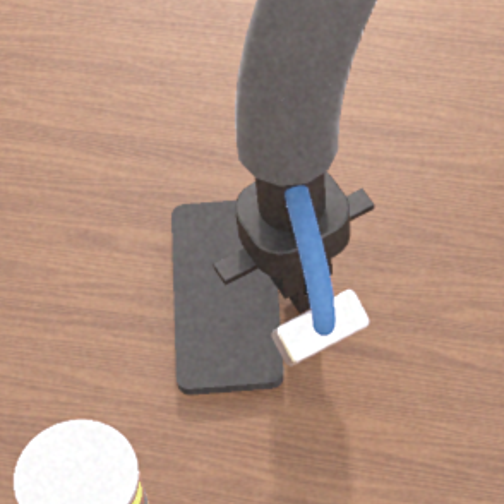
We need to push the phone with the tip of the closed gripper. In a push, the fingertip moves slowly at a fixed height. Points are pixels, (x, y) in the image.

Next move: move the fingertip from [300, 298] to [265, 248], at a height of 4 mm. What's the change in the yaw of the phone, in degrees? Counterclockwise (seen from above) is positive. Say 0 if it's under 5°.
11
